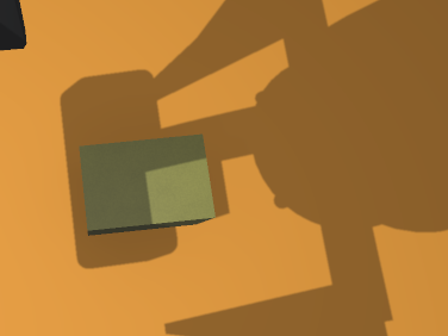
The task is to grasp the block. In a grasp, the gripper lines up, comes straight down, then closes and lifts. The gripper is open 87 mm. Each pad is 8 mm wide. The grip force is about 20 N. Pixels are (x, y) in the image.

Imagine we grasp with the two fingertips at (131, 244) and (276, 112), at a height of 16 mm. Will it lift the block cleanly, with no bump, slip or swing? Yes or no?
No
